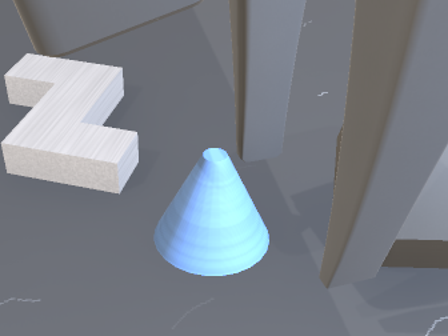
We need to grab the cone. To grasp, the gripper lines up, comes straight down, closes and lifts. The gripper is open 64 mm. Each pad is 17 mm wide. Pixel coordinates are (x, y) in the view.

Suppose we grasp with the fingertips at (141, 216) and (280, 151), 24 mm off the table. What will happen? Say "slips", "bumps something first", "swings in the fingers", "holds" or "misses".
holds
